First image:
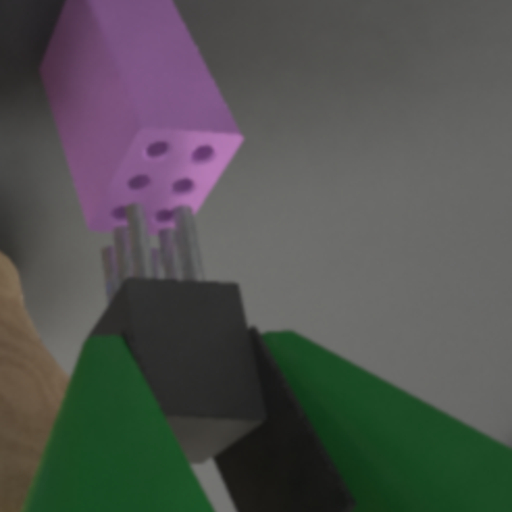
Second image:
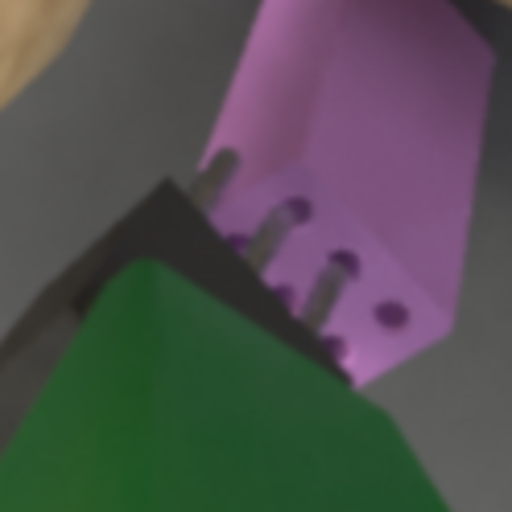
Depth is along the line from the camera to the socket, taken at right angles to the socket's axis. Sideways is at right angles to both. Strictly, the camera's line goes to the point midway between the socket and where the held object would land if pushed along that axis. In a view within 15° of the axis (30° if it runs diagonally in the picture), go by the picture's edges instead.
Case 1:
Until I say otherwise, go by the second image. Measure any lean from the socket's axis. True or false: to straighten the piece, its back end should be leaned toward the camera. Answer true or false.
false
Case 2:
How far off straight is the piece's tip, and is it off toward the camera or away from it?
10.1°, away from the camera
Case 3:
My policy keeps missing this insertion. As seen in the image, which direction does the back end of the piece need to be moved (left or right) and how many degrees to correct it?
Right, 8.3 degrees
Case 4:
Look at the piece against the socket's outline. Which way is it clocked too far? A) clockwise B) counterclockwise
B
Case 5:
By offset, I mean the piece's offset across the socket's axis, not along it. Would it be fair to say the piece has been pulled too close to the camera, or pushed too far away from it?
pulled
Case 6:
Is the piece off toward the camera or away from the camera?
toward the camera
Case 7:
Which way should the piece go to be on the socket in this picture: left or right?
right
